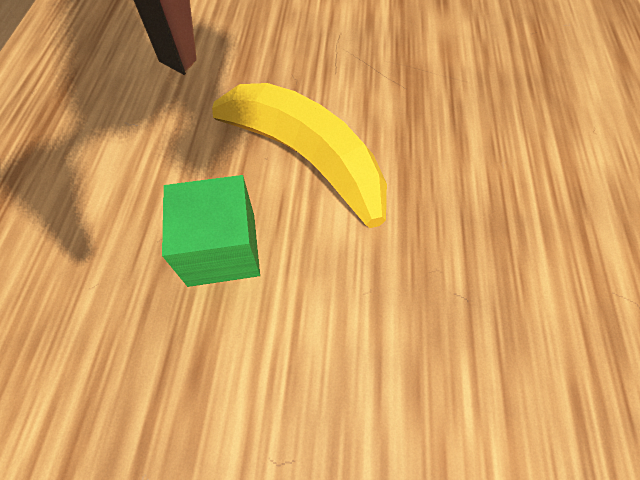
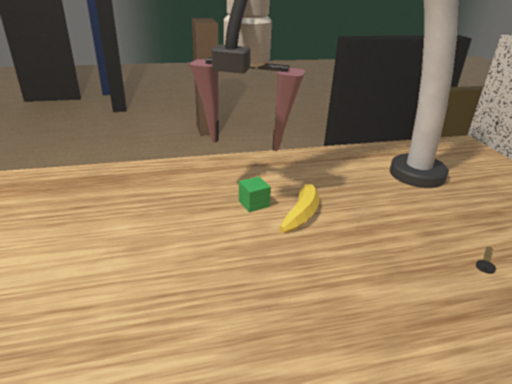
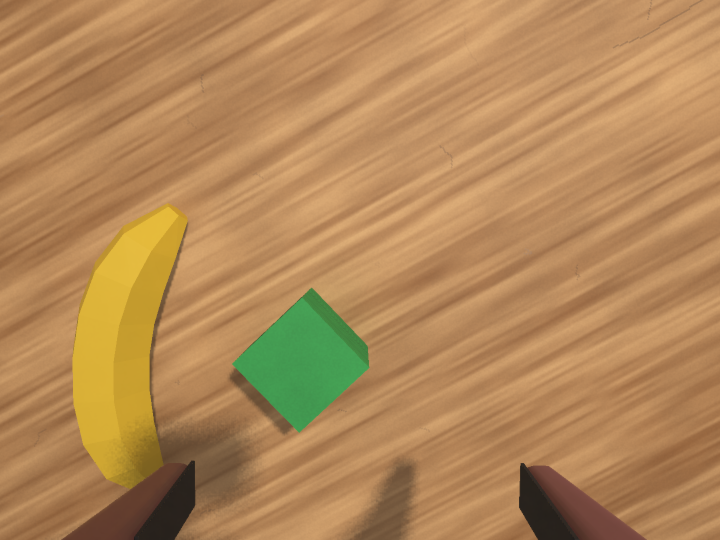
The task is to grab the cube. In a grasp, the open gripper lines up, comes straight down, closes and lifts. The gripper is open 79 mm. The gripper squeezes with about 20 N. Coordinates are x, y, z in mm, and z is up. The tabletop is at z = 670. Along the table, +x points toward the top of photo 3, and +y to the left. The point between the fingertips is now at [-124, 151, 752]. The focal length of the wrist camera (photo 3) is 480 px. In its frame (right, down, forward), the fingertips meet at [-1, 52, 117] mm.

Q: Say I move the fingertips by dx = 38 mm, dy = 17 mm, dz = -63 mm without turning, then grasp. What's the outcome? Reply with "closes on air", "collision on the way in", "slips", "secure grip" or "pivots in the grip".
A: slips

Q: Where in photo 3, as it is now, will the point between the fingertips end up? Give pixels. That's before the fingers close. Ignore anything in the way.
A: [312, 295]

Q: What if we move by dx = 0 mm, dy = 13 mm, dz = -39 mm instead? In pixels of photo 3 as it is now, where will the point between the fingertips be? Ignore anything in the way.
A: [317, 421]

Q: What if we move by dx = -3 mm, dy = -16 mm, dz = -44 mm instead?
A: [404, 426]

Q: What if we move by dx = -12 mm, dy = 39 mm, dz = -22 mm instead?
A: [224, 486]

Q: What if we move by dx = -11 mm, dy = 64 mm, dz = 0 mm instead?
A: [97, 526]

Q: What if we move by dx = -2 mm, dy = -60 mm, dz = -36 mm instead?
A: [545, 431]

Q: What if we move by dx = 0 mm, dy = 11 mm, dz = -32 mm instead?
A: [323, 430]

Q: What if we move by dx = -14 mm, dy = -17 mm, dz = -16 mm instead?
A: [418, 503]
